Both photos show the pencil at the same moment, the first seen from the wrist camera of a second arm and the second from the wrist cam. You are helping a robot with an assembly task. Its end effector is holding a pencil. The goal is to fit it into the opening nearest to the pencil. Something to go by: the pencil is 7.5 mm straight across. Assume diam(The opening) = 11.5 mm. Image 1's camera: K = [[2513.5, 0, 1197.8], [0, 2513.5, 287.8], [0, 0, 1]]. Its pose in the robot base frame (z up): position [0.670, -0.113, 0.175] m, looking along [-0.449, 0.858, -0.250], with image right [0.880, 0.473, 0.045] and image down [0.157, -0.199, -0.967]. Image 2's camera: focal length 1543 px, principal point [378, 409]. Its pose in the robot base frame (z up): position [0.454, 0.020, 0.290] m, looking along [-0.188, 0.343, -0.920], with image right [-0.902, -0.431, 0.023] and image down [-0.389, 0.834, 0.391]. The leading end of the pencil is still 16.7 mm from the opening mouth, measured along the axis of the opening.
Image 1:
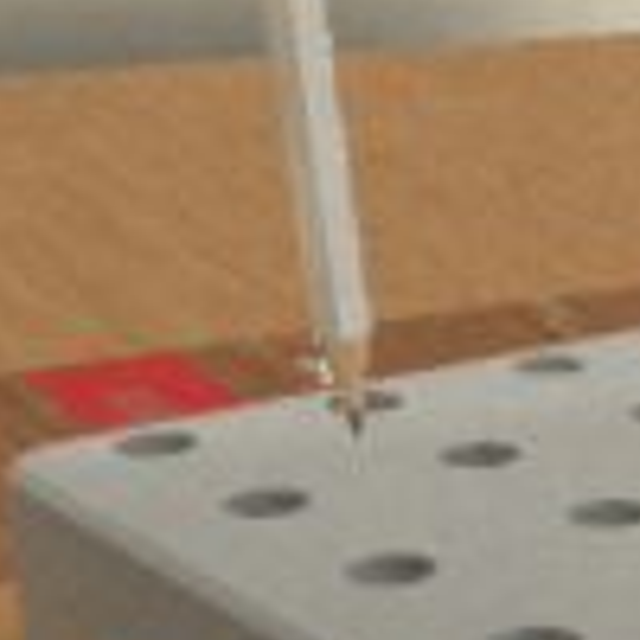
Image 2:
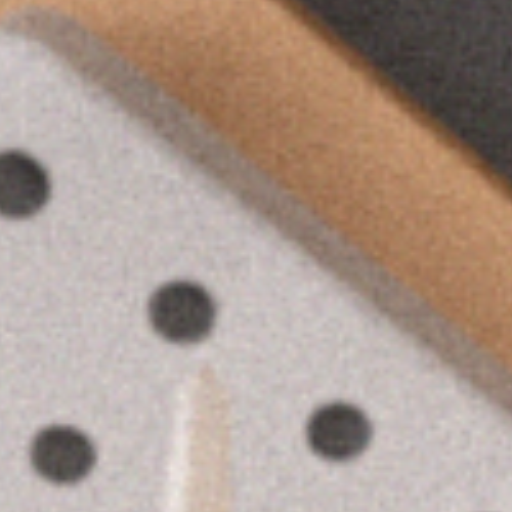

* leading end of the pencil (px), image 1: [357, 434]
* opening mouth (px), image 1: [391, 569]
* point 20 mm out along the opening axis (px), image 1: [385, 419]
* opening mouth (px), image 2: [182, 313]
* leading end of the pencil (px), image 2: [205, 369]
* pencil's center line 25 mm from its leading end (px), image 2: [202, 421]
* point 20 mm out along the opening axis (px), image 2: [169, 357]
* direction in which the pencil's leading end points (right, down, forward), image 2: [-0.09, -0.30, 0.95]
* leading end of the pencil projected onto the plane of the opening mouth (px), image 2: [213, 331]
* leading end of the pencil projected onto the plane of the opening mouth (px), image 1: [362, 558]

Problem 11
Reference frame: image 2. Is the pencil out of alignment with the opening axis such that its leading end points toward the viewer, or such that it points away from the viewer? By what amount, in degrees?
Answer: 6° away

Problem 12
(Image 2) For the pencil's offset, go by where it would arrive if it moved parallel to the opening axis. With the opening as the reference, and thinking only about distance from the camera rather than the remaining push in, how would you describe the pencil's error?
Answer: Further from the camera than the target

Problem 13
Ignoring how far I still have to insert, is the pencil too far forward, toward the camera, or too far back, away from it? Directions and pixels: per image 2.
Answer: It's too far back.

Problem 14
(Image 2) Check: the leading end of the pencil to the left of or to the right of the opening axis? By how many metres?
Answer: 0.006 m right

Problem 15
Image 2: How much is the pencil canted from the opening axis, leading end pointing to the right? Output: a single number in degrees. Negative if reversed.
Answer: -2
